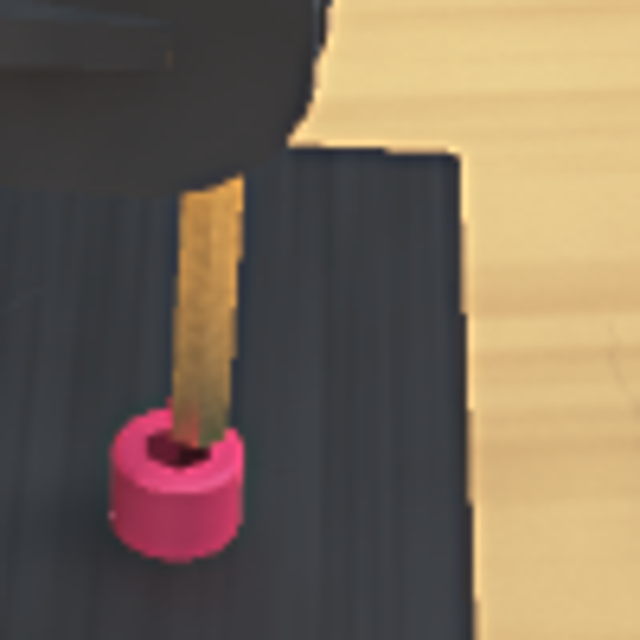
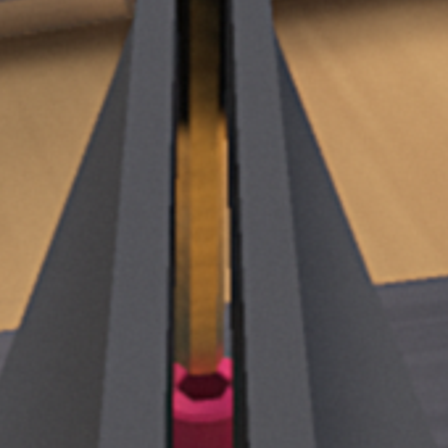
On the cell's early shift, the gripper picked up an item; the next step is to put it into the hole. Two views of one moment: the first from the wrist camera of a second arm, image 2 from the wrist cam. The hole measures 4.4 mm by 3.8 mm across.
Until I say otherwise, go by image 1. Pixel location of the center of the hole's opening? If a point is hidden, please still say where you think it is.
(178, 446)

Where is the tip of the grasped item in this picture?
(198, 430)

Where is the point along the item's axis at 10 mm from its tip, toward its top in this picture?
(205, 308)

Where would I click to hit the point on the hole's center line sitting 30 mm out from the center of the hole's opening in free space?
(198, 46)

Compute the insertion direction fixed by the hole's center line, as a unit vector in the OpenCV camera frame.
[-0.01, 0.79, 0.61]

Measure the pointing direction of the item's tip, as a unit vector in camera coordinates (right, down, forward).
[-0.01, 0.76, 0.65]

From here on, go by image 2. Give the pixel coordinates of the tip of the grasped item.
(199, 362)

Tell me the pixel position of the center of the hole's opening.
(203, 384)

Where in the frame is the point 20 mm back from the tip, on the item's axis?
(200, 150)

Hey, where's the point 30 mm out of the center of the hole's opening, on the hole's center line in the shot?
(182, 60)

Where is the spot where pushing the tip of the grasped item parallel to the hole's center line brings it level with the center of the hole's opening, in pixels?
(200, 375)

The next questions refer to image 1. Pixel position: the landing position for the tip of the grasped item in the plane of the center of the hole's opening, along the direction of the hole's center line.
(197, 446)

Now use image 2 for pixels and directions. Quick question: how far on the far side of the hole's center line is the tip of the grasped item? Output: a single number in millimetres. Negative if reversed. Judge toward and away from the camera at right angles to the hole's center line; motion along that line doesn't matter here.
1.2

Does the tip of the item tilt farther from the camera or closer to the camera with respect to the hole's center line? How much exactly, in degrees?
0 degrees

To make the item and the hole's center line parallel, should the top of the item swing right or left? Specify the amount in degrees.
3 degrees left
